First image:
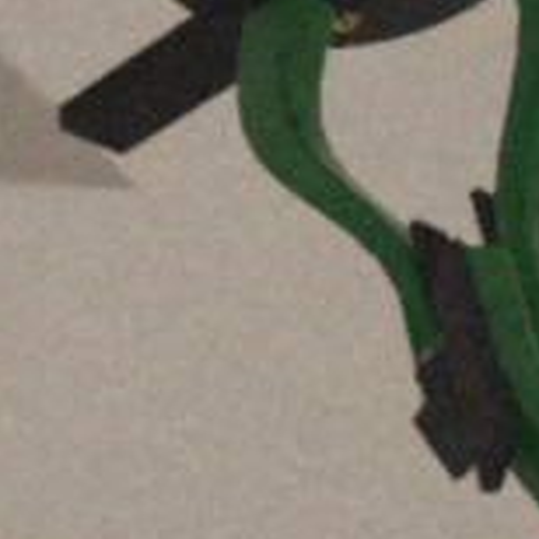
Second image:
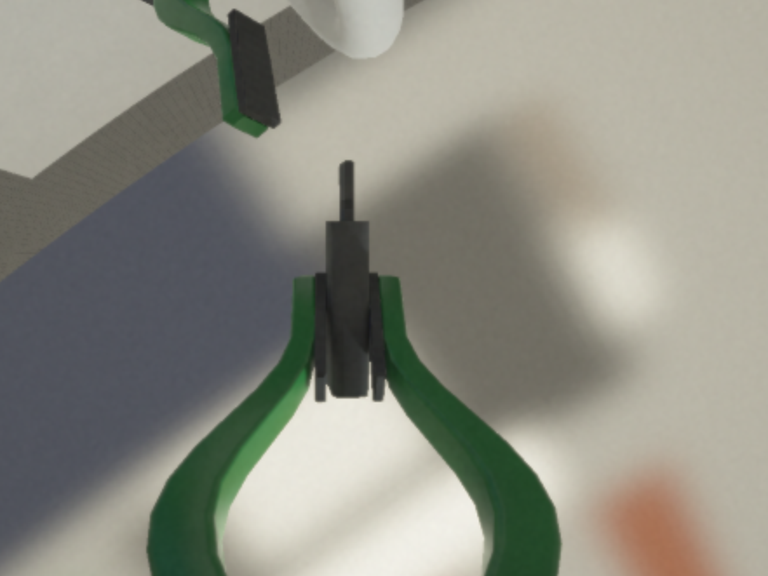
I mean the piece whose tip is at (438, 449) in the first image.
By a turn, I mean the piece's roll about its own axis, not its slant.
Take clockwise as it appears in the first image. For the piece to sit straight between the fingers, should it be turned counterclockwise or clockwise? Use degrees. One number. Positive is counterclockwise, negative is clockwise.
-6
